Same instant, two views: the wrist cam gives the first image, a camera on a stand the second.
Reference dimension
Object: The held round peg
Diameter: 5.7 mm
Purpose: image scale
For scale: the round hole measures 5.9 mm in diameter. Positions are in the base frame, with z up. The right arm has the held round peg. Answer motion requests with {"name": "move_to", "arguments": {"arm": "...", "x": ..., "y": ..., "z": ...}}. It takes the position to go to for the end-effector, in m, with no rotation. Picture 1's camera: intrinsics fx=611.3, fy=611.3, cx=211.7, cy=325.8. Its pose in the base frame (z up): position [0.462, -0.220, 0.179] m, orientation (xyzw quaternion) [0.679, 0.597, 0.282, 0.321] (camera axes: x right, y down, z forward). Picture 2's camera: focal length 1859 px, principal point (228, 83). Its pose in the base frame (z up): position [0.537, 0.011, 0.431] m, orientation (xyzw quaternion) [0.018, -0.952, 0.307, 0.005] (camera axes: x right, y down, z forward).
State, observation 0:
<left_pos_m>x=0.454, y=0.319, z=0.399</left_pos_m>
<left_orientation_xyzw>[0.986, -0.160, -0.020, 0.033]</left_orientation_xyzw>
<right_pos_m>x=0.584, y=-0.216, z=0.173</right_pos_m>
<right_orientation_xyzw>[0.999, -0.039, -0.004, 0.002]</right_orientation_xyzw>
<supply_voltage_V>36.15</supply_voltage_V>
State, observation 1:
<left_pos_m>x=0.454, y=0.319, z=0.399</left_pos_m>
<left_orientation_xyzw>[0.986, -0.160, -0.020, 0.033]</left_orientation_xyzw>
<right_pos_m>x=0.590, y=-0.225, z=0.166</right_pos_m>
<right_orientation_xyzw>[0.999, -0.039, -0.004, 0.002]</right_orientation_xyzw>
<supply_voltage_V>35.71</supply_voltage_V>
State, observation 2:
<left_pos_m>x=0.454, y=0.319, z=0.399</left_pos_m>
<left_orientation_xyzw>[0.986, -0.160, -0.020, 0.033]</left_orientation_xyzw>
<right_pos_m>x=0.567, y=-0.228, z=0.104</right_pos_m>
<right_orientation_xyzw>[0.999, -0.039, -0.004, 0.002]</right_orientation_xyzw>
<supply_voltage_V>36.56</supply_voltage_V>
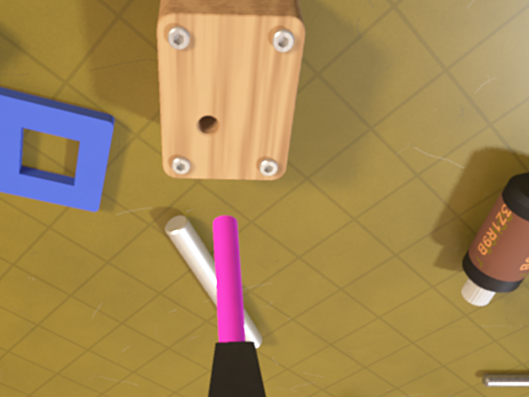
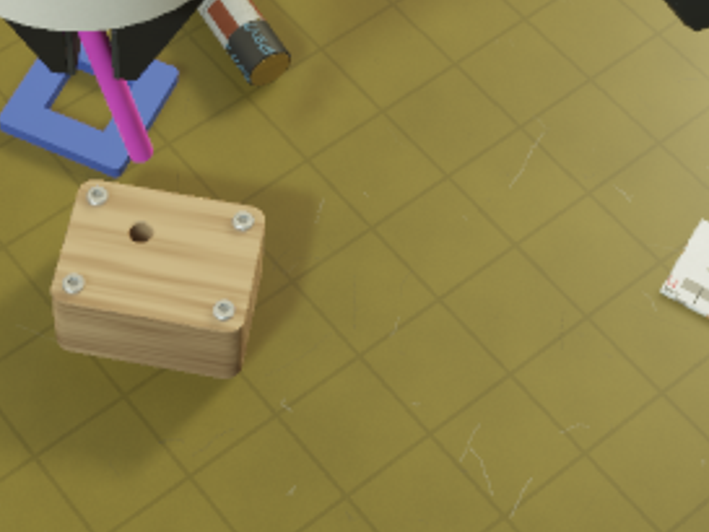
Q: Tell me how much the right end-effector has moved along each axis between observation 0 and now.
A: x=-0.017, y=-0.012, z=-0.069

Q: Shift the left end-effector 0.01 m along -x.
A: {"name": "move_to", "arguments": {"arm": "left", "x": 0.444, "y": 0.319, "z": 0.399}}

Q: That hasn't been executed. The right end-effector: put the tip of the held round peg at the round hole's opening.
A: {"name": "move_to", "arguments": {"arm": "right", "x": 0.568, "y": -0.232, "z": 0.061}}
